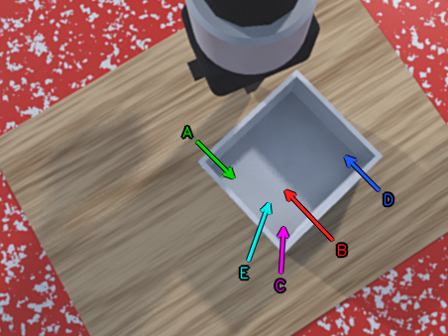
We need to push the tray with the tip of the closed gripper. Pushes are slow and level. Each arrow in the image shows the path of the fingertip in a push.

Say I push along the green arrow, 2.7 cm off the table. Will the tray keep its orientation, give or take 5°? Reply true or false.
false
